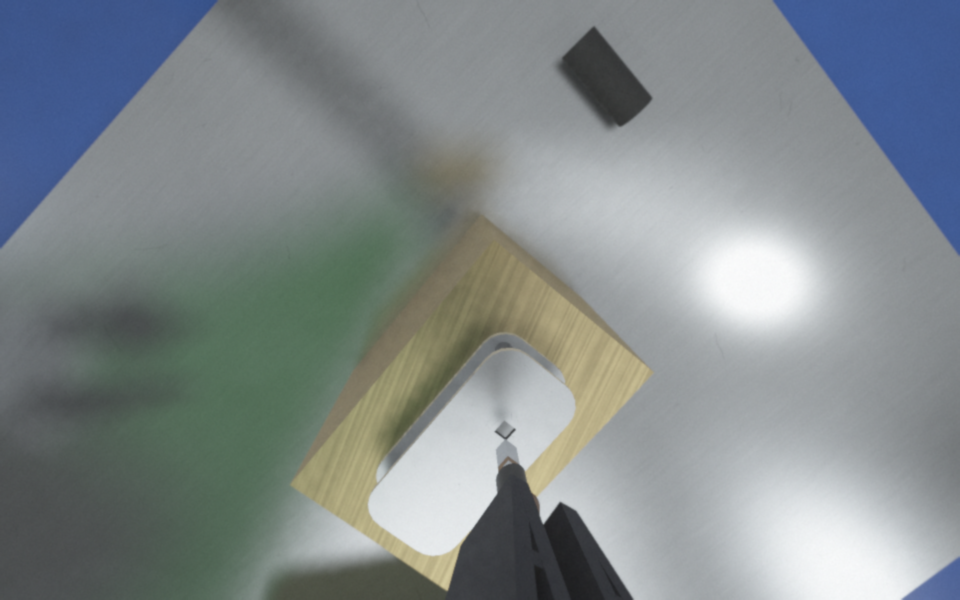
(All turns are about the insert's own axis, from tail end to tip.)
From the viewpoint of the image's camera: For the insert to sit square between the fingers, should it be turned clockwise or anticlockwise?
anticlockwise
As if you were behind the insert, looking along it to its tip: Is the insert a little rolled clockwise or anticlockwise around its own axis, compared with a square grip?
clockwise
